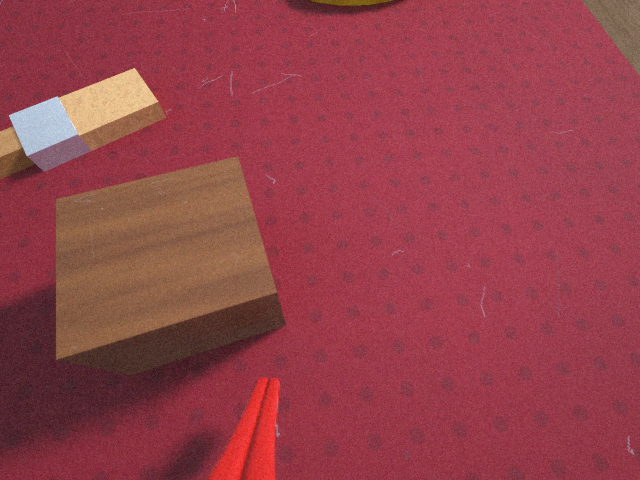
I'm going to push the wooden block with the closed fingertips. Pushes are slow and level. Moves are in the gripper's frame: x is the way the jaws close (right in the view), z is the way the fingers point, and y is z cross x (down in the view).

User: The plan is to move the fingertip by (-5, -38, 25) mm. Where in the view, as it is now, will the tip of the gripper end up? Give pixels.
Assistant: (266, 266)

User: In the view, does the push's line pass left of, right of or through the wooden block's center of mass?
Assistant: Right of it

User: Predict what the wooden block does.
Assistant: It slides, and turns counterclockwise by about 25° (seen from above).

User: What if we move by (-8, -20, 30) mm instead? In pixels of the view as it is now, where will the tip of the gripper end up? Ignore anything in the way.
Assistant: (262, 305)

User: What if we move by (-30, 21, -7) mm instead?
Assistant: (177, 452)
